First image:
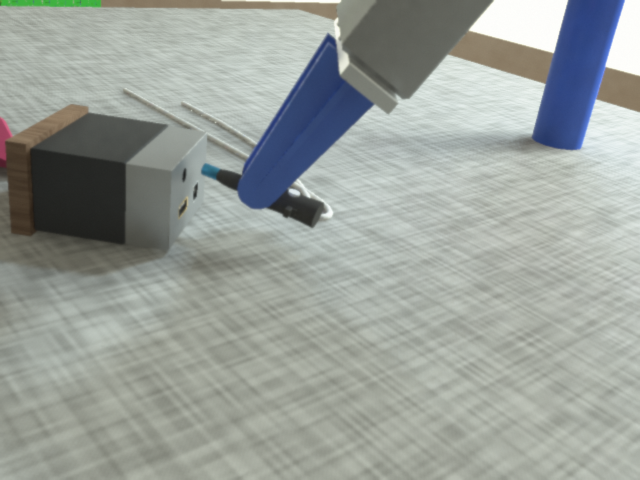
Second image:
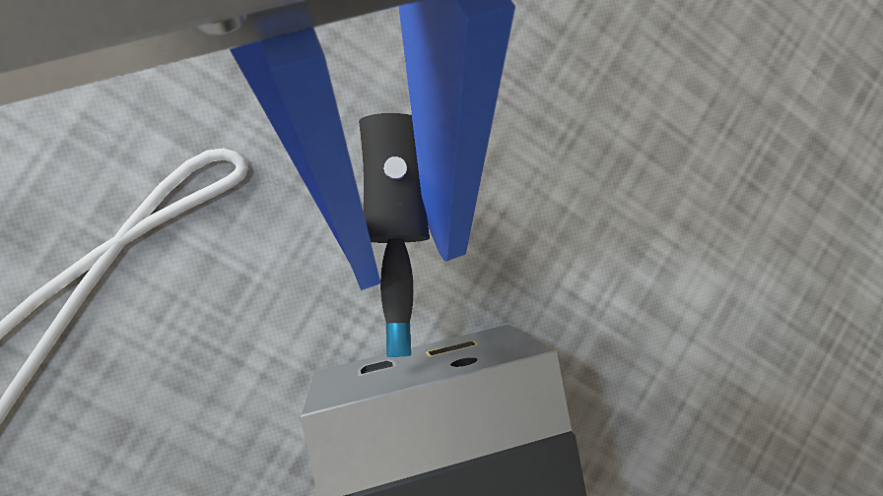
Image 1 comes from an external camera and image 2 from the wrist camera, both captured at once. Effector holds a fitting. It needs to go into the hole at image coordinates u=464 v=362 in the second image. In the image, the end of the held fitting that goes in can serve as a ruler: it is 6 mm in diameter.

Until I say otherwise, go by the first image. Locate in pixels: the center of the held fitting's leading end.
(203, 168)

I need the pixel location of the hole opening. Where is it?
(184, 175)

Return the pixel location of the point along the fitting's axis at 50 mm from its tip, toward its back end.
(299, 207)

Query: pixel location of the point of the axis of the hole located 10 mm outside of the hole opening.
(205, 178)

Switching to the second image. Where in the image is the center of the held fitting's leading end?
(399, 356)

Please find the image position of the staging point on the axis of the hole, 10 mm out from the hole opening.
(456, 322)

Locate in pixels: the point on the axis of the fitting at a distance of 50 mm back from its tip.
(393, 157)

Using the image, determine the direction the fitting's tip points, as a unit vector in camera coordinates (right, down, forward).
[0.04, 0.99, -0.14]

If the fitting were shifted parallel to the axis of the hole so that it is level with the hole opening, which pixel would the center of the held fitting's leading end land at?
(403, 375)

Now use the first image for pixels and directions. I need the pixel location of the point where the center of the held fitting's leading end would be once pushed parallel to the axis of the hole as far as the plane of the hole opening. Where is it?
(193, 167)

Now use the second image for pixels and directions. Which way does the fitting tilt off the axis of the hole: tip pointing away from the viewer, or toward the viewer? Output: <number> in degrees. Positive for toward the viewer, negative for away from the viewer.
11

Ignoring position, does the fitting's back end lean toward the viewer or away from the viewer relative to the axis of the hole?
away

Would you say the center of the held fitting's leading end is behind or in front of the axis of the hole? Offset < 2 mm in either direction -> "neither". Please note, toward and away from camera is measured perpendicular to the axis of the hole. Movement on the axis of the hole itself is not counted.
neither

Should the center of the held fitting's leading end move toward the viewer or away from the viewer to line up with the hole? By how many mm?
0 mm

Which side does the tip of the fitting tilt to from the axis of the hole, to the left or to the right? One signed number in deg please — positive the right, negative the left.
-10

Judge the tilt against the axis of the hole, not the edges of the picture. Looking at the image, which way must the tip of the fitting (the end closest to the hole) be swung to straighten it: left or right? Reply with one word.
right

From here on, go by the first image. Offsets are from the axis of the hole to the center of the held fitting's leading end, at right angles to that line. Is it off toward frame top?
Yes
